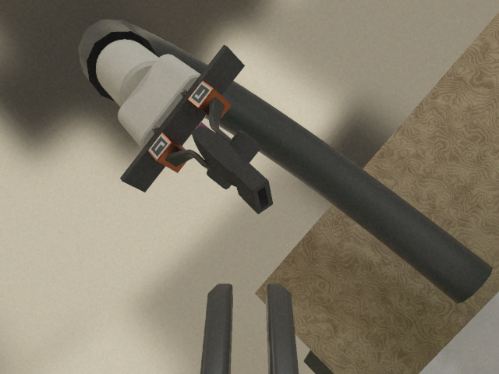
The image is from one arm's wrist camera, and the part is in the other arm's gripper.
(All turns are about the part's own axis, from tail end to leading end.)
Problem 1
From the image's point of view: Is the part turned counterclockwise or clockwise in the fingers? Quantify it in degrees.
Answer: clockwise, 27°
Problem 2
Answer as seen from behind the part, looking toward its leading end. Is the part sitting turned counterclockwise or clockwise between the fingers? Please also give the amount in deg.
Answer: counterclockwise, 27°
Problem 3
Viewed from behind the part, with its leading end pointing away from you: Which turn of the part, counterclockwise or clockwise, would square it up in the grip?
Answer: clockwise
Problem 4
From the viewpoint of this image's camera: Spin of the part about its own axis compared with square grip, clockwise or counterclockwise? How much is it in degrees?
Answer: clockwise, 27°
